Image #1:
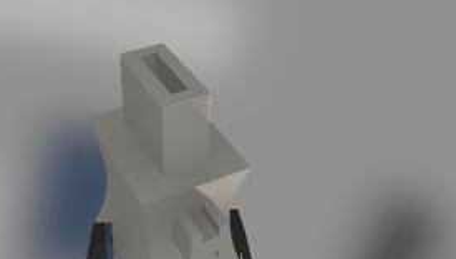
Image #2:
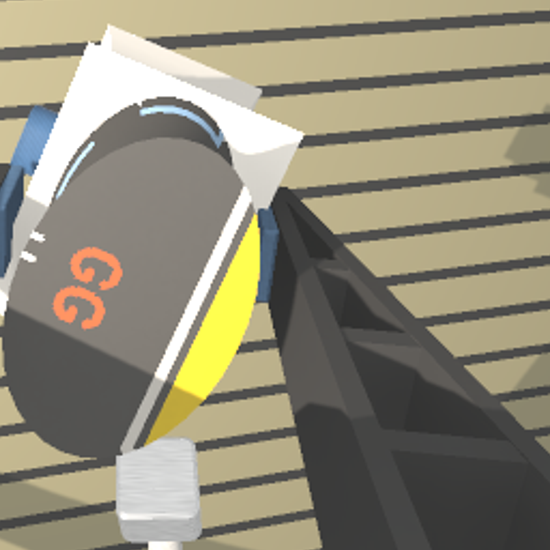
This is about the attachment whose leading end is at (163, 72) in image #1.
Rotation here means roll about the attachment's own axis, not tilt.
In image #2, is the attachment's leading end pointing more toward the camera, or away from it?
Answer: away
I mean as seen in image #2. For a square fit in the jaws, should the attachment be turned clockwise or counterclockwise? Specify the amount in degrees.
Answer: 19 degrees counterclockwise
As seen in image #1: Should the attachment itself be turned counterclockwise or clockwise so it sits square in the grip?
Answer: clockwise
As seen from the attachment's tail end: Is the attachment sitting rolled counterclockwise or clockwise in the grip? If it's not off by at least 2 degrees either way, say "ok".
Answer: clockwise
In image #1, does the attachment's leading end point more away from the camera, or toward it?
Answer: toward
